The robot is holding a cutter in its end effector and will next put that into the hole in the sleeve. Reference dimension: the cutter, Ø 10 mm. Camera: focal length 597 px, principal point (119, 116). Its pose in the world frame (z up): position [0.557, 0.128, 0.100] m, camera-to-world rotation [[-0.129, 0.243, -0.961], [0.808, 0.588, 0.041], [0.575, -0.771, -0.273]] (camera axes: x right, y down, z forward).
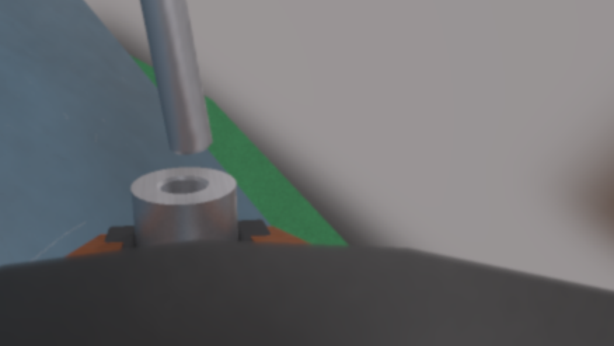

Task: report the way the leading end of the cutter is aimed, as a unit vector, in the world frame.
[-0.01, 0.74, -0.68]

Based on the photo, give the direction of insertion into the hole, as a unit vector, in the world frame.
[0.00, 0.65, -0.76]

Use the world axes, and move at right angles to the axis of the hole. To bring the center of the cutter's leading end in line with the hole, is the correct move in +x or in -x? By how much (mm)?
+x, 1.9 mm

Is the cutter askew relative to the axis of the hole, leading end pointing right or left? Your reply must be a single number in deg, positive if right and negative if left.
+7
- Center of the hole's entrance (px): (182, 184)
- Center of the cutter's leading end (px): (191, 148)
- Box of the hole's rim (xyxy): [160, 176, 205, 192]
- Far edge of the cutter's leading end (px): (191, 143)
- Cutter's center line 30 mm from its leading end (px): (167, 21)
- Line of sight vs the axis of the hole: 70°
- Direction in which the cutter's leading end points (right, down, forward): [0.21, 0.95, 0.23]
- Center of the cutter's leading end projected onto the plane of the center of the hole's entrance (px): (193, 181)
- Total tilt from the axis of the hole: 7°
